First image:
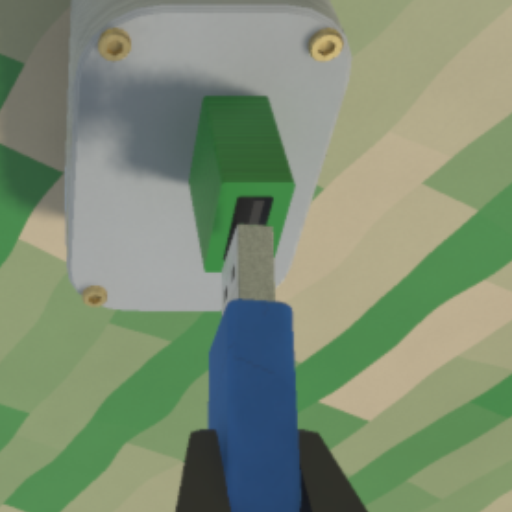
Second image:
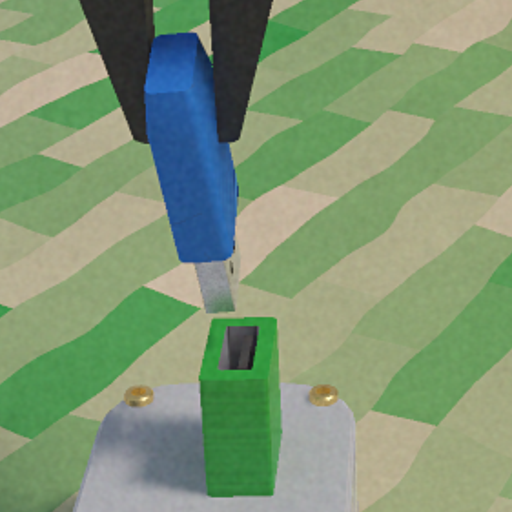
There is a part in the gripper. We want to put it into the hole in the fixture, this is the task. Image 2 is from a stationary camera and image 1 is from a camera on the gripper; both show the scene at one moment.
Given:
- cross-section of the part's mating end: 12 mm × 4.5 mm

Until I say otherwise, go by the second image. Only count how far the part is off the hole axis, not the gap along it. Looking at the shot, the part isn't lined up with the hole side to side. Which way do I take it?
Right
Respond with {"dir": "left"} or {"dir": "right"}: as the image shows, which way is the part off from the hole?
{"dir": "left"}
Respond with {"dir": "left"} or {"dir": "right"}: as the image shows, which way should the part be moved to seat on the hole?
{"dir": "right"}
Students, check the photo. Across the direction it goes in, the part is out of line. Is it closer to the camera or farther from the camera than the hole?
Farther
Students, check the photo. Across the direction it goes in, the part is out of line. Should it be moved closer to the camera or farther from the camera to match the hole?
Closer
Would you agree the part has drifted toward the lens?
No
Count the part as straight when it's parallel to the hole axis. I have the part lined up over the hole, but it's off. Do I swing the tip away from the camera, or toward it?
Toward the camera.
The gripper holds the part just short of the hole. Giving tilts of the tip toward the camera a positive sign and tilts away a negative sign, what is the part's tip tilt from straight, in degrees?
-14°
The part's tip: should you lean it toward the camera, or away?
toward
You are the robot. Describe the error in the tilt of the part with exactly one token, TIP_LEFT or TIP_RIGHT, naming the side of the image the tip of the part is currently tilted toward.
TIP_RIGHT
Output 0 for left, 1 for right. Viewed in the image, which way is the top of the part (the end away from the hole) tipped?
0
